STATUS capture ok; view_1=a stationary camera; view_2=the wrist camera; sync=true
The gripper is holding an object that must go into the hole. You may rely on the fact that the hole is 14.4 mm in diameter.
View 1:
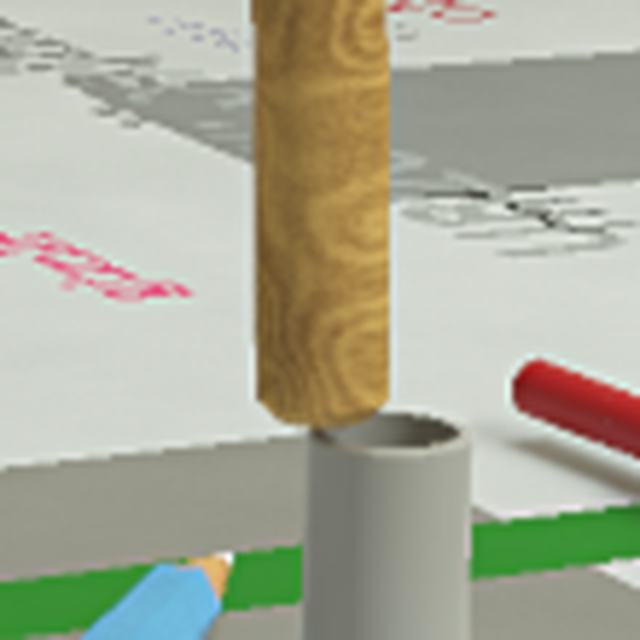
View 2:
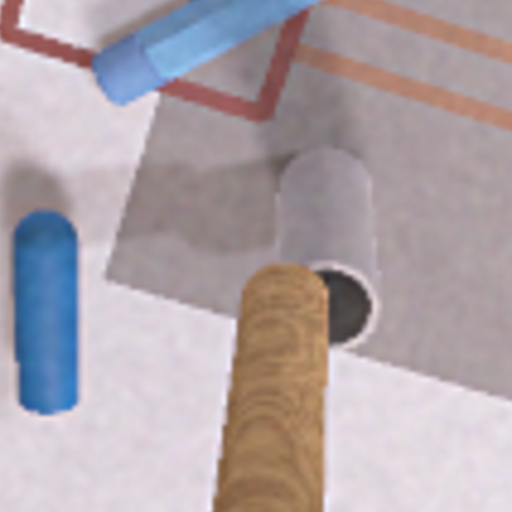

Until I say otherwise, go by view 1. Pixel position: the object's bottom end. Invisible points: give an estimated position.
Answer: [323, 416]
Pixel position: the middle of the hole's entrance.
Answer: [390, 430]
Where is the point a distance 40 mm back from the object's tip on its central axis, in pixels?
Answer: [320, 30]
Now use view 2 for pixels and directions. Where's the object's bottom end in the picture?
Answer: [285, 295]
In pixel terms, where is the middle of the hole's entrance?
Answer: [326, 308]
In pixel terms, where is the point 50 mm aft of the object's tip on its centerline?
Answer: [271, 474]
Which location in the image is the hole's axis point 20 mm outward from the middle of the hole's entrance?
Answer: [327, 374]
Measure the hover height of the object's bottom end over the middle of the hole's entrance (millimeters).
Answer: 2.0 mm
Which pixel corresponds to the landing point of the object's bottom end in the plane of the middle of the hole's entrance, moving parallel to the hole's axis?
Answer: [285, 290]
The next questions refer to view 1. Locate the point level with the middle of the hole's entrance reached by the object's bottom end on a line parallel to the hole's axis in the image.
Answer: [322, 435]
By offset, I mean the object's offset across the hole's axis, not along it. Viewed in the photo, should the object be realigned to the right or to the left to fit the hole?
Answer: Right
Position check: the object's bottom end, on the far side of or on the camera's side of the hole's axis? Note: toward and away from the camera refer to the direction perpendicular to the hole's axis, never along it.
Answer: camera's side
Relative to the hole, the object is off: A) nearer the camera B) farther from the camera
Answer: A
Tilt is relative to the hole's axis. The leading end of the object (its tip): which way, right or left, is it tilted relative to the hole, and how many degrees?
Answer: Right, 2.0°
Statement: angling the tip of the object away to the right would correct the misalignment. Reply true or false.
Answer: false
